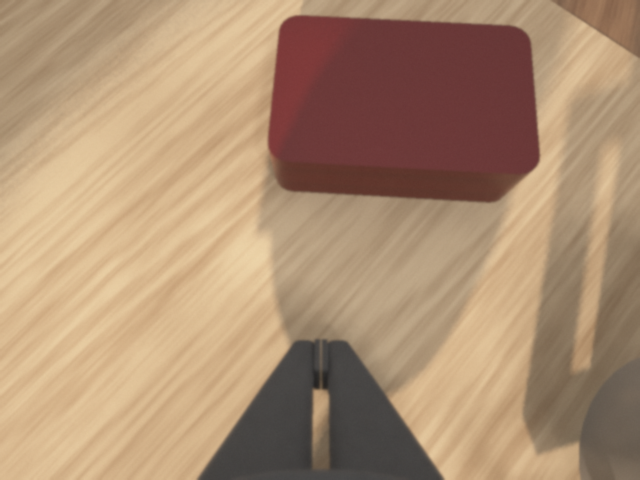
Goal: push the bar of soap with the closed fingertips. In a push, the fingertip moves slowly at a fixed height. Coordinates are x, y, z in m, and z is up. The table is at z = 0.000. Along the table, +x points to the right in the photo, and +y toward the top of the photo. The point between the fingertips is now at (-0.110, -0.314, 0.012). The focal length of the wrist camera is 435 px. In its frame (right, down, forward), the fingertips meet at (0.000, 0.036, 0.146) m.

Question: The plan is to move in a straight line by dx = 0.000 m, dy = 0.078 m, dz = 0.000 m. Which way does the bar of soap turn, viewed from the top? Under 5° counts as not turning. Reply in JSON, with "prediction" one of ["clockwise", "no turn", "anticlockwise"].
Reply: {"prediction": "clockwise"}

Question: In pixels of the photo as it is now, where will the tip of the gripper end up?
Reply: (321, 138)

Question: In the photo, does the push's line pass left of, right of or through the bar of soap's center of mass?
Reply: Left of it

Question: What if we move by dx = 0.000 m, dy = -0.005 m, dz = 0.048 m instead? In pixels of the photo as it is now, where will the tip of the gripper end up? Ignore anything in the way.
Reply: (320, 366)

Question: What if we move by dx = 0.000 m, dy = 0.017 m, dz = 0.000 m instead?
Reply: (320, 298)

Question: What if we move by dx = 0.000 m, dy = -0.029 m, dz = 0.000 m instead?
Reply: (321, 440)

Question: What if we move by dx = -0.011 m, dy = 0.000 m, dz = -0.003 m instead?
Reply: (288, 348)
